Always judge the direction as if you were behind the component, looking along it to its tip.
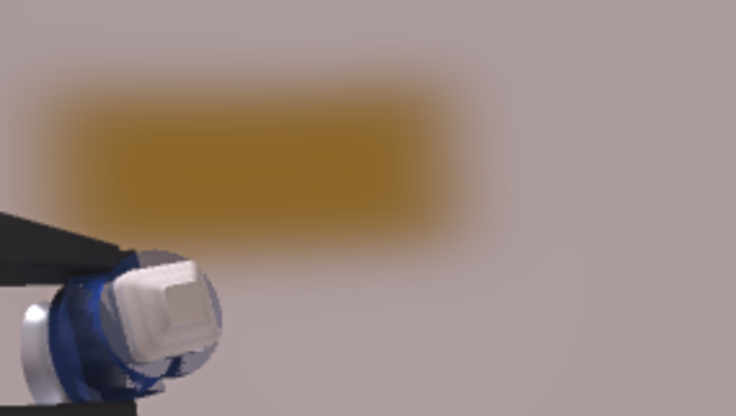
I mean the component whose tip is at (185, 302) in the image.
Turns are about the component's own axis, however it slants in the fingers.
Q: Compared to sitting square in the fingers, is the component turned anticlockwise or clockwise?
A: Clockwise
